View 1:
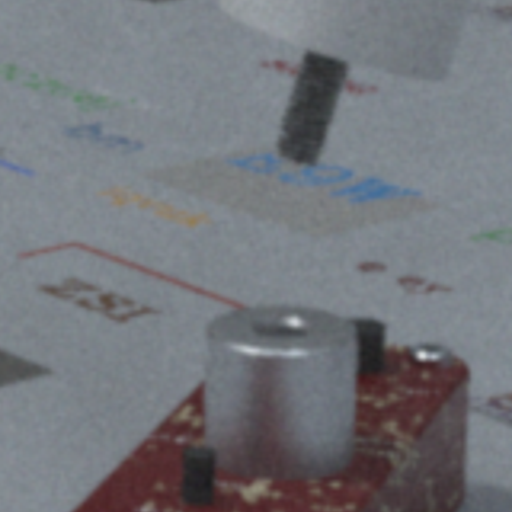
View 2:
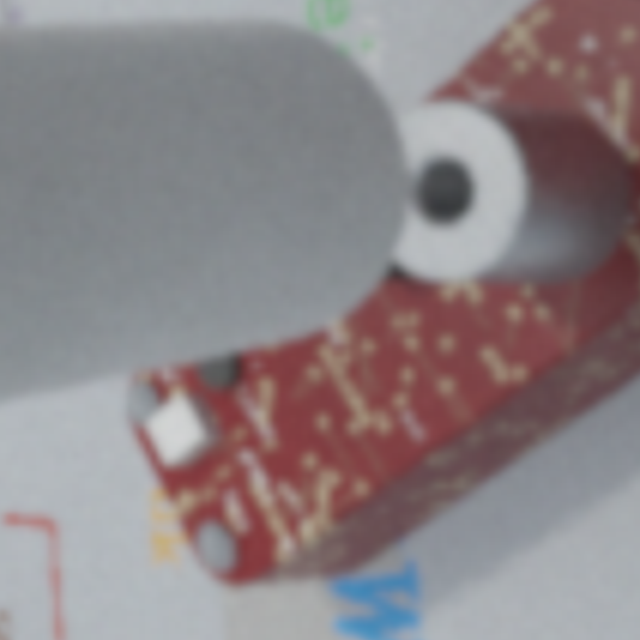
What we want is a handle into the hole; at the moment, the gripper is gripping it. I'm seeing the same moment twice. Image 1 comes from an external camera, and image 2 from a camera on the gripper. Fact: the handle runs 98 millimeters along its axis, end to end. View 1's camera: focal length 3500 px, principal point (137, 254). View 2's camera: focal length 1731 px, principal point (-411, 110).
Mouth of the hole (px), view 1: (281, 327)
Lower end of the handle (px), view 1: (293, 160)
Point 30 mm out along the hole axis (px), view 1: (287, 82)
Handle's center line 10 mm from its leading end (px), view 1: (320, 80)
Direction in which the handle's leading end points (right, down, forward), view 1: [-0.30, 0.93, 0.21]
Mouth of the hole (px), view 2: (441, 190)
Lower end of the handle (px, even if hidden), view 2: (317, 169)
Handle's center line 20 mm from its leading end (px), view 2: (214, 182)
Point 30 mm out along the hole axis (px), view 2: (219, 181)
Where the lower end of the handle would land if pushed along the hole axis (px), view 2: (461, 176)
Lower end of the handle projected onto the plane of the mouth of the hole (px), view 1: (290, 321)

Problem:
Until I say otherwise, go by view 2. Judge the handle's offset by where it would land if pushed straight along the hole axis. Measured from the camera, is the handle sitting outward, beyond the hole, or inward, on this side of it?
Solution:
Inward

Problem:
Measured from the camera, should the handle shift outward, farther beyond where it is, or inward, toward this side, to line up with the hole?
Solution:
Outward

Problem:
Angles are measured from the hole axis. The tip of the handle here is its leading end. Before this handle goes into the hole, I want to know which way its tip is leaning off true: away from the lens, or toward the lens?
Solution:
Away from the lens

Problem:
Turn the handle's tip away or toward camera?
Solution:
toward
